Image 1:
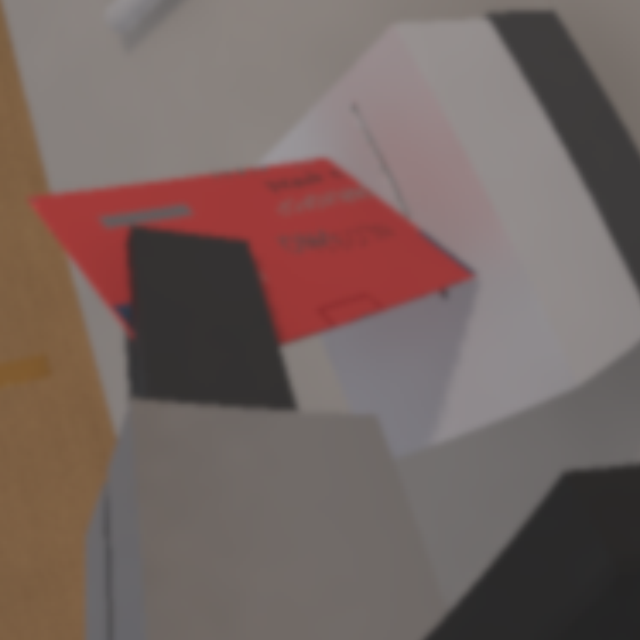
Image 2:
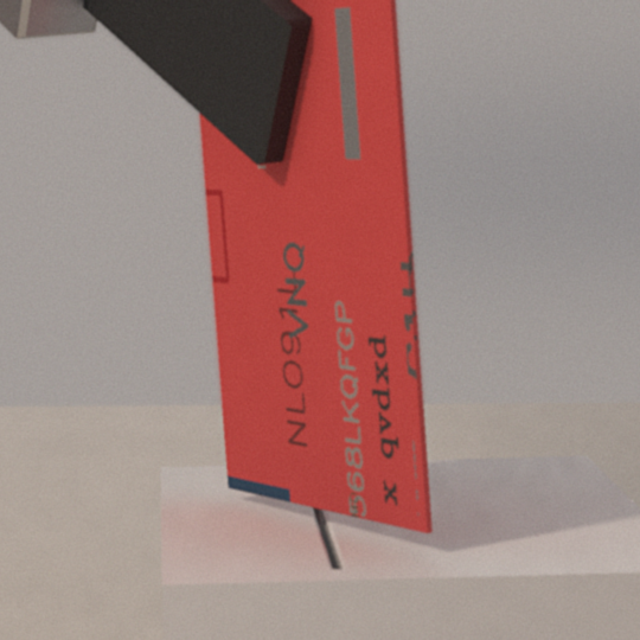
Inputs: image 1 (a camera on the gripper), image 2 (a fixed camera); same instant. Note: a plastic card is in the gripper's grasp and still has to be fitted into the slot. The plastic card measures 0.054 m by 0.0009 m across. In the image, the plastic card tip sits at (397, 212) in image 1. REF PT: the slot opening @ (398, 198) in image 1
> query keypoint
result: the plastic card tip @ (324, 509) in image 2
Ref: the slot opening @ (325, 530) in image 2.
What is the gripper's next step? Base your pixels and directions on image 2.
Swing the plastic card's rear end 2.9° right, pivoting on its tip. Twist it 30.0° clockwise, as seen from its rear end. Move the plastic card 3.5 mm closer to the camera. Then slide it straight in.
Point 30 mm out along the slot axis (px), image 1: (309, 220)
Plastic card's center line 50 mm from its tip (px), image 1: (241, 248)
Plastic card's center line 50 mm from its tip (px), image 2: (299, 180)
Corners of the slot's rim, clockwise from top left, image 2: (310, 498), (319, 498), (343, 567), (332, 567)
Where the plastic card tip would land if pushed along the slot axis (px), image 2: (324, 526)
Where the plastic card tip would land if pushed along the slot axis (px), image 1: (404, 210)
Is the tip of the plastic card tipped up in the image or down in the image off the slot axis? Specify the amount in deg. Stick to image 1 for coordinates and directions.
Down, 1.1°
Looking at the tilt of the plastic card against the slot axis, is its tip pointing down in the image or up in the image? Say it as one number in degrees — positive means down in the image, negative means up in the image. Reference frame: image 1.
1.1
